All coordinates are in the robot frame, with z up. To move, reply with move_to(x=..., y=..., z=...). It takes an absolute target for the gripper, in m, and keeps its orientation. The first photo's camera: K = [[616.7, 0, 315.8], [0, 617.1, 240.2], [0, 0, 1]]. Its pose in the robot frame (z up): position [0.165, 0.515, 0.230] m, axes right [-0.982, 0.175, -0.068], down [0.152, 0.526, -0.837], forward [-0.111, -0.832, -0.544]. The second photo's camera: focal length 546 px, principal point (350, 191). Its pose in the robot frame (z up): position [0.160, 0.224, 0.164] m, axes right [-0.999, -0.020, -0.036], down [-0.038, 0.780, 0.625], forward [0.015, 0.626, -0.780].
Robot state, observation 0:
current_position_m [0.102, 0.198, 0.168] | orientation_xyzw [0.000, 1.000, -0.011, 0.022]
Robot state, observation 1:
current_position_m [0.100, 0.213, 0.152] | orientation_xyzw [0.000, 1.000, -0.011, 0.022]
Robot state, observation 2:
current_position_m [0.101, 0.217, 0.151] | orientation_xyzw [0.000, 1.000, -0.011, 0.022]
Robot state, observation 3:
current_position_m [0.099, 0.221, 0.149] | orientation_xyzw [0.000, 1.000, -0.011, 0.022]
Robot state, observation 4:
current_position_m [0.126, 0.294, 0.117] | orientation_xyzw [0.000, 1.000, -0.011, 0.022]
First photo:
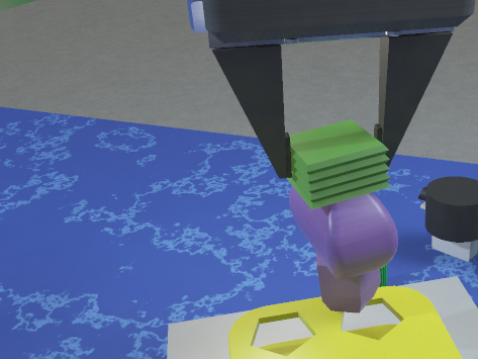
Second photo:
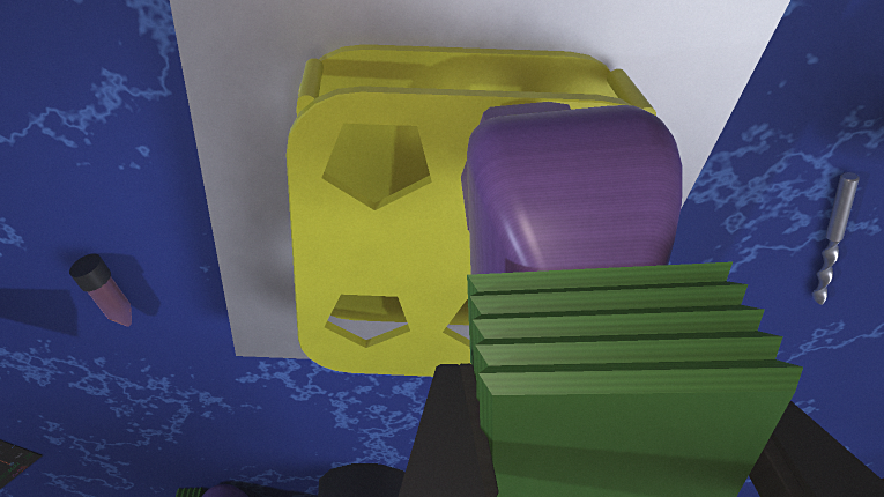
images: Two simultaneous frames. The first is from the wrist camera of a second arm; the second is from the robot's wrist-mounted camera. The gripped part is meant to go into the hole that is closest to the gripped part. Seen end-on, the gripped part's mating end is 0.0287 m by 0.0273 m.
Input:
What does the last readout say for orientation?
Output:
[0.000, 1.000, -0.011, 0.022]
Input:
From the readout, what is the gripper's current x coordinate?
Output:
0.126 m
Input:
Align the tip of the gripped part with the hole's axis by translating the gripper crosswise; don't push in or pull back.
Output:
move_to(x=0.119, y=0.306, z=0.117)
